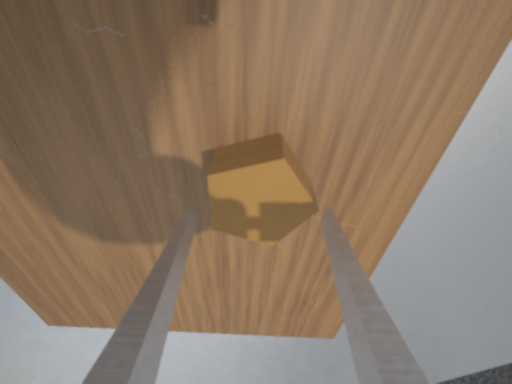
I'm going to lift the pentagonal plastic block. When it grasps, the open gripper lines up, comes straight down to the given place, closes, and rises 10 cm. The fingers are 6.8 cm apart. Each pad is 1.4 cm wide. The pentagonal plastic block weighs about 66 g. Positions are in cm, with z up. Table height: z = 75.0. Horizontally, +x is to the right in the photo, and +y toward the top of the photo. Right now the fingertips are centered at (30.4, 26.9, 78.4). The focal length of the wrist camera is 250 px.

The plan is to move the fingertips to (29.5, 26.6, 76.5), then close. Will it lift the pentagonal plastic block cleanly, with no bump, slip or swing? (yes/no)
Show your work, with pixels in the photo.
Open fingertips: (187, 197) and (300, 197)
Their height above the table: 1.5 cm
Way in: a finger hits the pentagonal plastic block at (304, 204).
Answer: no

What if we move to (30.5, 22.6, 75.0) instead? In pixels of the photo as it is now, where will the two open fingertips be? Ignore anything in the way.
(214, 226) and (306, 226)
